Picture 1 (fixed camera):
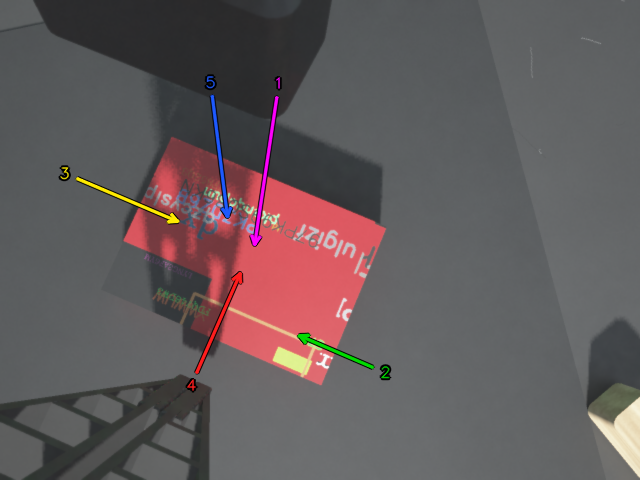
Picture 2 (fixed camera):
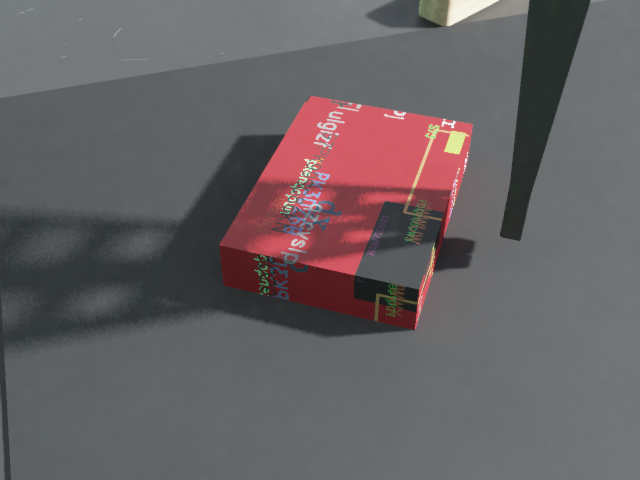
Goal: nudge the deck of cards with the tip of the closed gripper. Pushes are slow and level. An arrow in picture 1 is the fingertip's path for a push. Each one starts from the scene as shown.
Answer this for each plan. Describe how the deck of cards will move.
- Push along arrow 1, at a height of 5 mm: It slides along with almost no turn.
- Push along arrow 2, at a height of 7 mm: It slides, and turns clockwise by about 10° (seen from above).
